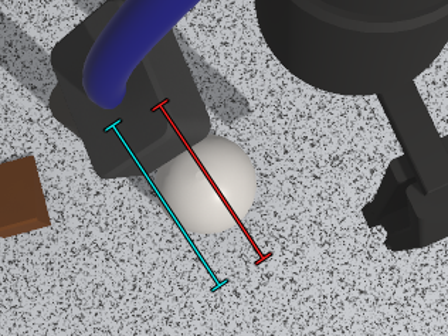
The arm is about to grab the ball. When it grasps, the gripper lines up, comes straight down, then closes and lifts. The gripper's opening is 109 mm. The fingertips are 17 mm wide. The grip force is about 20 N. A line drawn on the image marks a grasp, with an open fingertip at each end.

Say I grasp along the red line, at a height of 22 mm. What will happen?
It's held firmly, and lifts cleanly.
